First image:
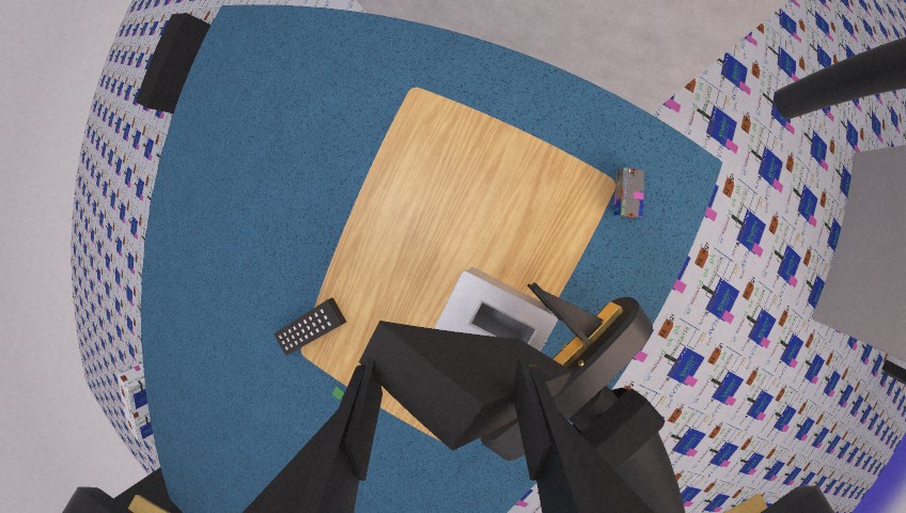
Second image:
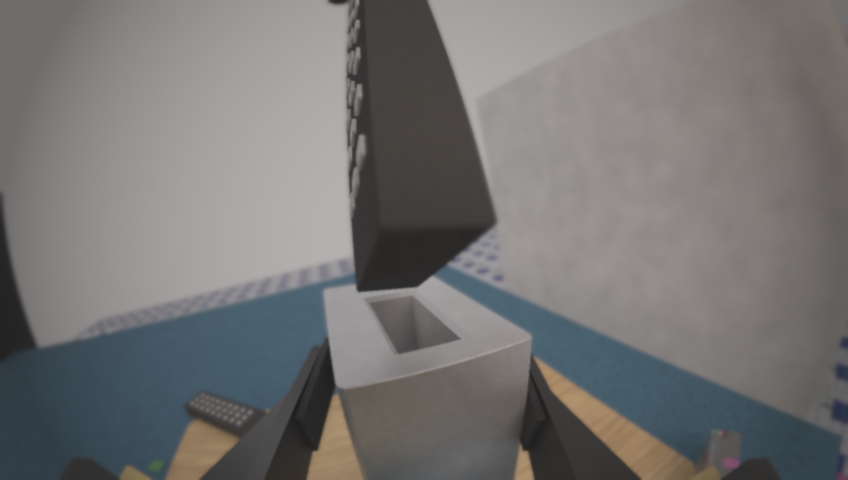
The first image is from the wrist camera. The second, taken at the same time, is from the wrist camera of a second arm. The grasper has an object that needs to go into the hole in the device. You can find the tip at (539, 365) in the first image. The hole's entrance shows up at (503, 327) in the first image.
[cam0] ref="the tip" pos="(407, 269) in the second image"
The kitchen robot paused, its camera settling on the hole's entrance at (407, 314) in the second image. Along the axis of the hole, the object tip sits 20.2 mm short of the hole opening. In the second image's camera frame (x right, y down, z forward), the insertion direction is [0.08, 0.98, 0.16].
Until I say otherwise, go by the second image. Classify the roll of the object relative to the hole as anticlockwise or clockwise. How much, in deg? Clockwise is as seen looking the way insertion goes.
1° clockwise
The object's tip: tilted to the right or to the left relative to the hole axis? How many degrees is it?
2° right
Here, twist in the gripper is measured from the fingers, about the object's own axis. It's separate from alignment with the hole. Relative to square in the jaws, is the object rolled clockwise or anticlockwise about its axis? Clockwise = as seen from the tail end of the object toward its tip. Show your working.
Across its tip, its midline runs from (367, 272) to (444, 266)
Square in the fingers, that would run from (377, 265) to (431, 272)
So it's rolled about 34° clockwise
=> Clockwise
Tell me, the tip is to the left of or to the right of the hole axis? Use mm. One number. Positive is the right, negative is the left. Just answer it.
0.9
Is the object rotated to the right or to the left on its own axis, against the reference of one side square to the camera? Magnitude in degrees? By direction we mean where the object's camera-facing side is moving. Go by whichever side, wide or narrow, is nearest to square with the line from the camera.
15° right
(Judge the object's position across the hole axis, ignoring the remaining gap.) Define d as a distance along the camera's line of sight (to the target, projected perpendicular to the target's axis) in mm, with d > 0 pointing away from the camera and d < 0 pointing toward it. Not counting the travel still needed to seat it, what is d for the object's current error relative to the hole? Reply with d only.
-29.2
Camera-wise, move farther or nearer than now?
Farther
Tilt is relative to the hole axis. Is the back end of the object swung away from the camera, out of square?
Yes
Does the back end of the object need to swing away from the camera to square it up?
No
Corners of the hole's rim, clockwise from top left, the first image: (482, 302), (535, 330), (523, 350), (471, 323)
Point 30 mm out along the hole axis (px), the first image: (503, 339)
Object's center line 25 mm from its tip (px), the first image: (527, 367)
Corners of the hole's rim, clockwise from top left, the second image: (368, 298), (412, 291), (463, 335), (399, 350)
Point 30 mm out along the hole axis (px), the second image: (397, 206)
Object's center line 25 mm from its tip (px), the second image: (391, 148)
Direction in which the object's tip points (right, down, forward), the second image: [0.14, 0.94, -0.31]
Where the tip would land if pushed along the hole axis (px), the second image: (416, 370)
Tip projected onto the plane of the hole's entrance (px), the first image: (536, 355)
